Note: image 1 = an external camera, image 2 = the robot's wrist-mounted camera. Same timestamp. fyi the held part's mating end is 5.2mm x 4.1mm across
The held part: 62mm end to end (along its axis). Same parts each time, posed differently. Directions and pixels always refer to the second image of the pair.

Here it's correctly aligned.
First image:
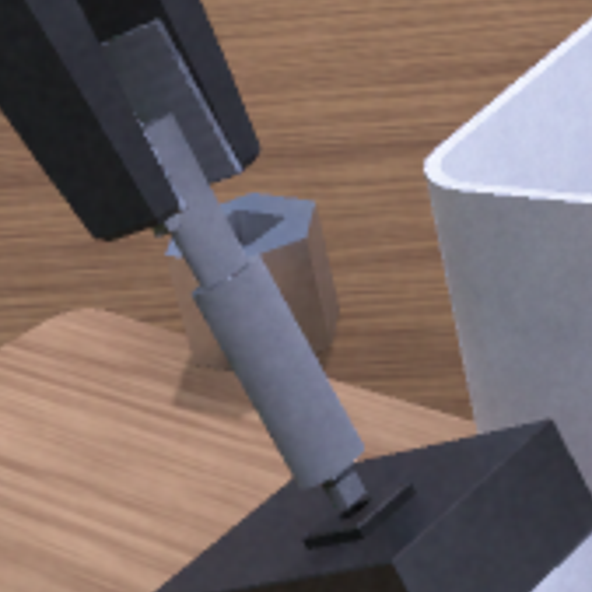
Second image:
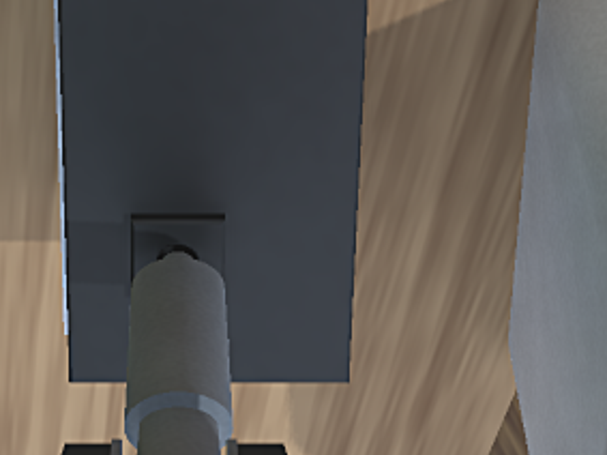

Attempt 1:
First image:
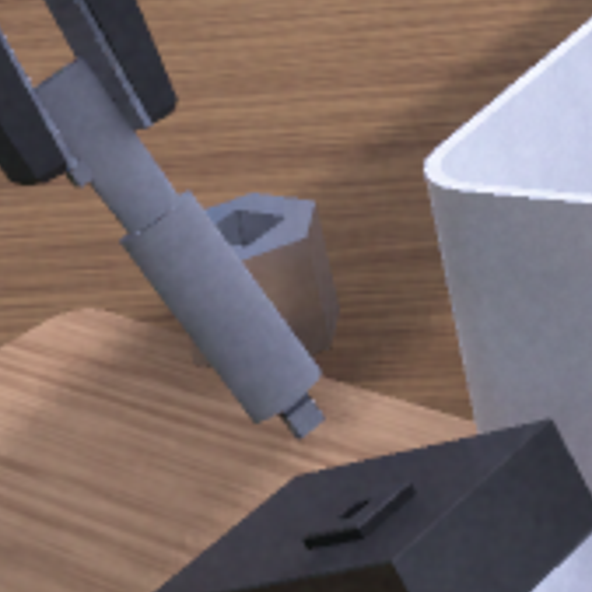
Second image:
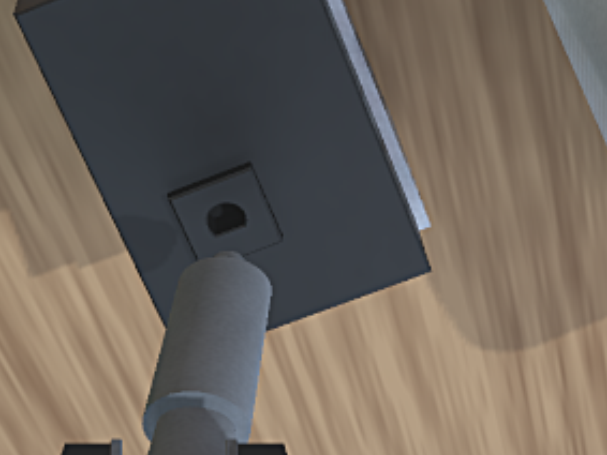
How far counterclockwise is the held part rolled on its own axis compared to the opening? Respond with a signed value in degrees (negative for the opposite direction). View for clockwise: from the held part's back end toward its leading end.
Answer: -23
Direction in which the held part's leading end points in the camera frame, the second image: [0.13, -0.39, 0.91]
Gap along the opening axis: 13.8 mm
